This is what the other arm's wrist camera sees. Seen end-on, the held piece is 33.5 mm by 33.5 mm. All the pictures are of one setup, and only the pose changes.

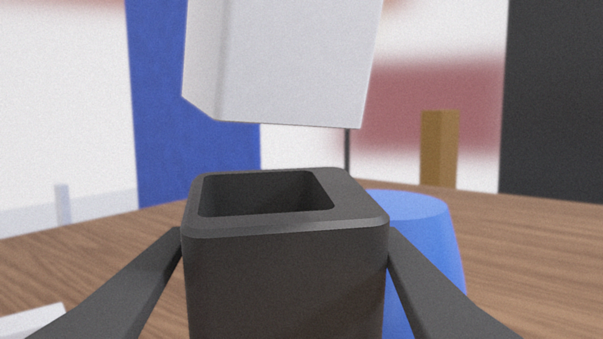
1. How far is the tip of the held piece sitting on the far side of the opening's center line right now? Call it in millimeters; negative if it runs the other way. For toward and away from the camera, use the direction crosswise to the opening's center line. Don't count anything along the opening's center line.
-19.9
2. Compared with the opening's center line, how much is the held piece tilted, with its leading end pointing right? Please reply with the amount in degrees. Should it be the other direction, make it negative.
-8
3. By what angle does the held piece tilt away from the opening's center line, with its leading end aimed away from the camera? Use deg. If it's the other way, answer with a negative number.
-1
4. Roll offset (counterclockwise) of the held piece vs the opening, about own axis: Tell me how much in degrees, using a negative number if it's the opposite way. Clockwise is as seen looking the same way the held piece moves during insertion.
16
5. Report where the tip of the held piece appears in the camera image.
(265, 111)
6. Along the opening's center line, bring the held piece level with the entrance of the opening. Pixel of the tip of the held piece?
(267, 216)

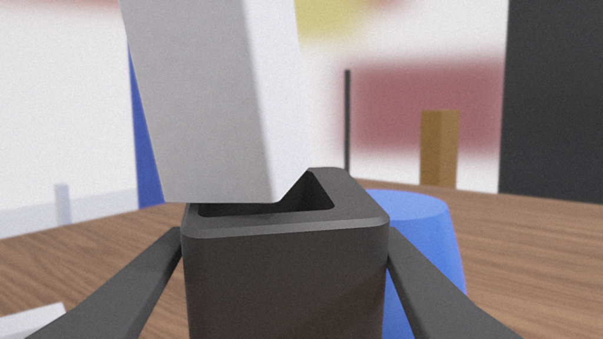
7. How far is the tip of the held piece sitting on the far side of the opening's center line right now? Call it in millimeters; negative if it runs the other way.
-1.7
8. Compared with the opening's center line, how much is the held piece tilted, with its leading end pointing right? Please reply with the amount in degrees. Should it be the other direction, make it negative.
7
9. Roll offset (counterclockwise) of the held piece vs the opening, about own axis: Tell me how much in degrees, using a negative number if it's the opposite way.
-27
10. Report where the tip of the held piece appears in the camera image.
(244, 180)
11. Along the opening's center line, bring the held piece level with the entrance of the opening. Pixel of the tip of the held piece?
(244, 192)
